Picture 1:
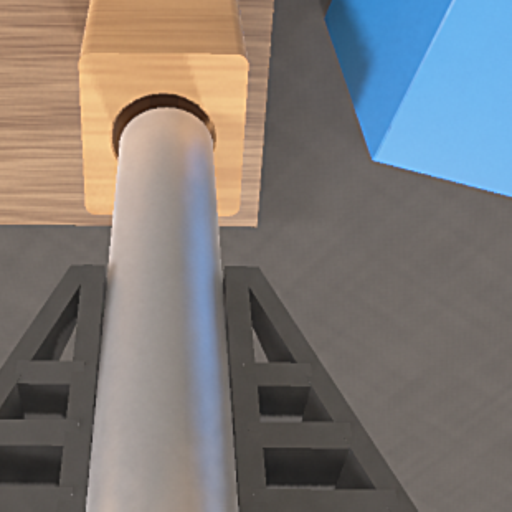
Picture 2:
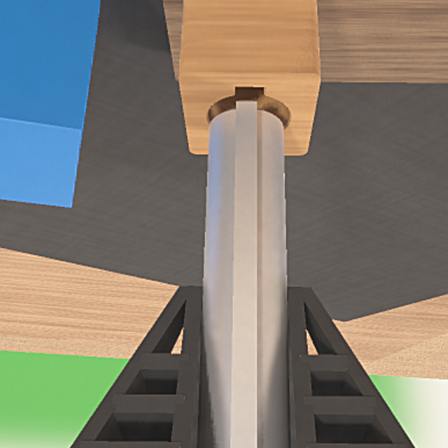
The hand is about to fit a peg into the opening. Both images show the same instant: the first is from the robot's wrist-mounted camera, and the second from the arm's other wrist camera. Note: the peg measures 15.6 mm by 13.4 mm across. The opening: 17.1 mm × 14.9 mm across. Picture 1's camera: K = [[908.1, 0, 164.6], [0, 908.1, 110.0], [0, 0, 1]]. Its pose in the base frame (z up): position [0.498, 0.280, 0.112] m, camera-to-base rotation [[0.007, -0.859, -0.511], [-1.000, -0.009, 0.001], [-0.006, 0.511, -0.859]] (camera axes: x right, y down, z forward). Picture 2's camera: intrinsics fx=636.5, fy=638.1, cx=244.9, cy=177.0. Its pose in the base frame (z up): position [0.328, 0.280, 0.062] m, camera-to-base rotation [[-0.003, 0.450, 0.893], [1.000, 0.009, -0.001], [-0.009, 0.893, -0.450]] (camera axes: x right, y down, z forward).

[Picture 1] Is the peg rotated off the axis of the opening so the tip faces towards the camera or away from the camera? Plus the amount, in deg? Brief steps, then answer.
Tip at x=166, y=145
50 mm back along its center line: x=163, y=426
If it were straight, that would be at x=163, y=426
The difference has a component of 0.2 px towards the camera
At about 7.05 px/mm, that's 0.2 / 7.05 = 0.0 mm
Its tail end leans asin(0.0 / 50) = 0° that way
Answer: 0°

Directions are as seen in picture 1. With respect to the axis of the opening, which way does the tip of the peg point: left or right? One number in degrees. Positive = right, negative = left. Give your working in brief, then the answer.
Tip at x=166, y=145
50 mm back along its center line: x=163, y=426
If it were straight, that would be at x=163, y=426
The difference has a component of 0.7 px left
At about 10.35 px/mm, that's 0.7 / 10.35 = 0.1 mm
Its tail end leans asin(0.1 / 50) = 0° that way
Answer: 0
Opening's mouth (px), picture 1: x=162, y=138
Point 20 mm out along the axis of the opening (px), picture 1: x=161, y=224
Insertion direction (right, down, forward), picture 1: [0.01, -0.51, 0.86]
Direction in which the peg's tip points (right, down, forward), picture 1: [0.01, -0.51, 0.86]
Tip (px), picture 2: x=246, y=125
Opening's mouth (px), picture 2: x=249, y=118
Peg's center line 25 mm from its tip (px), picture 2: x=245, y=256
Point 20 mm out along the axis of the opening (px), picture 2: x=248, y=219
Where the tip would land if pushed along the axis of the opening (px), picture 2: x=246, y=117
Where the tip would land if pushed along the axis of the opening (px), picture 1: x=166, y=139

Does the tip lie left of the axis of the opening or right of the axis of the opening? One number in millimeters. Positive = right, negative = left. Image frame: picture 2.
-0.5
